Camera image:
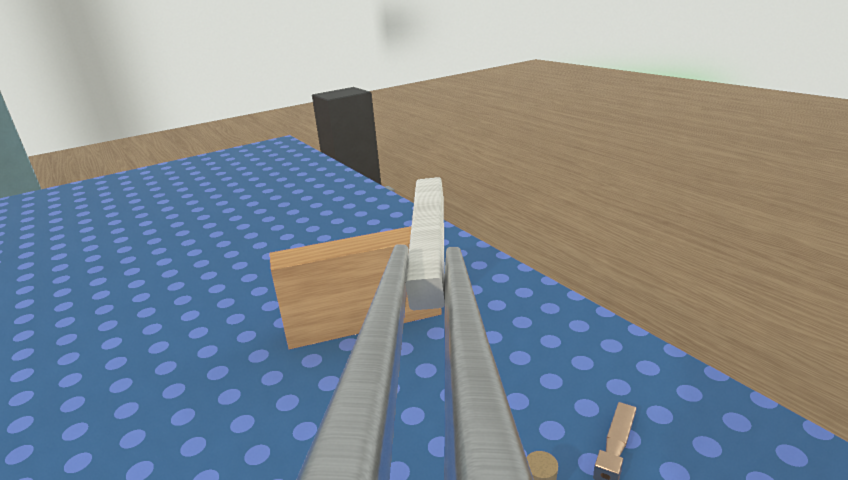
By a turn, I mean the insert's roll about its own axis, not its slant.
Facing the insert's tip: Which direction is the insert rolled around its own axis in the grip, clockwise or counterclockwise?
Clockwise
